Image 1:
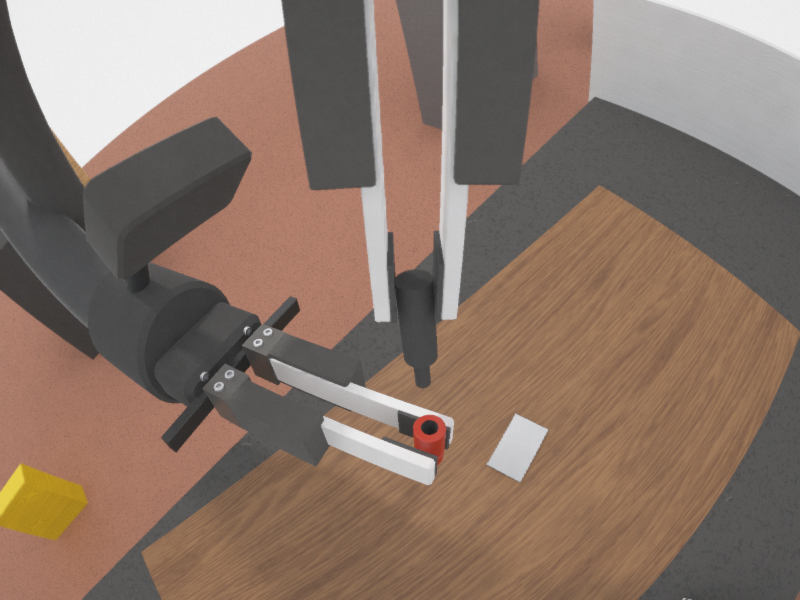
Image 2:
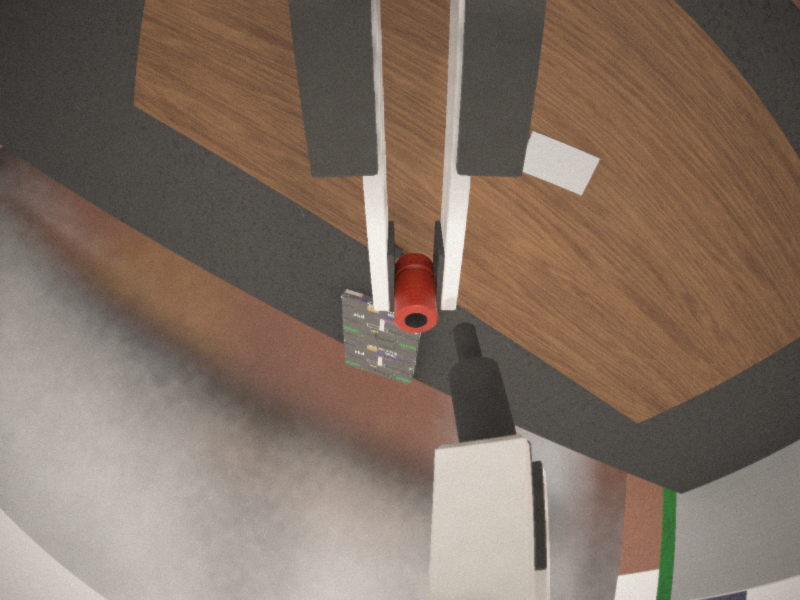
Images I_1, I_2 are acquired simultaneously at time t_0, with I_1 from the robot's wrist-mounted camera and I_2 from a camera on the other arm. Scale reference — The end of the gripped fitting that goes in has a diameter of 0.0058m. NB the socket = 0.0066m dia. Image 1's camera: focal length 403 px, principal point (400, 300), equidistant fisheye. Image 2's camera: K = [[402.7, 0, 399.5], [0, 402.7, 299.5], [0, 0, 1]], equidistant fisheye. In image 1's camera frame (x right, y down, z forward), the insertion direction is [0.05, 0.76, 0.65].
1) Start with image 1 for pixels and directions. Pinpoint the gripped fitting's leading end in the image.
(423, 382)
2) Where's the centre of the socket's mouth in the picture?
(429, 427)
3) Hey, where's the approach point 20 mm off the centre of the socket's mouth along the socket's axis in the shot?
(429, 396)
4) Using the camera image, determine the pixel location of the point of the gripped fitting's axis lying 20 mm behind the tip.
(419, 343)
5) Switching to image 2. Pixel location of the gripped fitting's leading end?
(463, 329)
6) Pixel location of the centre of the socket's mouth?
(415, 320)
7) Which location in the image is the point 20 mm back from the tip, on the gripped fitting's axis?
(478, 395)
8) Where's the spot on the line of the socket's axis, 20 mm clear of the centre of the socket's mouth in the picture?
(417, 381)
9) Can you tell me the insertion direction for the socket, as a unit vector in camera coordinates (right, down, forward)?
[0.00, -0.73, 0.68]
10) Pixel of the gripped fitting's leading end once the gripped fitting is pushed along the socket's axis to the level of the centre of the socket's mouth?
(460, 302)
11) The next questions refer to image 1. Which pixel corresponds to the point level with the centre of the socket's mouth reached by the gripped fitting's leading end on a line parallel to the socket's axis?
(423, 397)
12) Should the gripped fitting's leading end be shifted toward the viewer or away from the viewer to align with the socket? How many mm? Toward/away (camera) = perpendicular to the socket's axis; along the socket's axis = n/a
14 mm toward
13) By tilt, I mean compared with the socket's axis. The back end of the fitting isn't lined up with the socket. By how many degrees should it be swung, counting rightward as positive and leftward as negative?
+3.0°
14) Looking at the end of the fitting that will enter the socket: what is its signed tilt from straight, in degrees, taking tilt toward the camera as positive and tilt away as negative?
5.2°
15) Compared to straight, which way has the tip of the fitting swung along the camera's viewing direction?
Toward the camera
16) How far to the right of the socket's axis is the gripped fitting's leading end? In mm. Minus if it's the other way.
-2
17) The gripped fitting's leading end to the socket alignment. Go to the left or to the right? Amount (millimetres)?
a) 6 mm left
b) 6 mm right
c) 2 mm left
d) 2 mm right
d
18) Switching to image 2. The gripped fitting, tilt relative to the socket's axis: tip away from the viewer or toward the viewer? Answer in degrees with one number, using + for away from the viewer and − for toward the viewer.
4.4
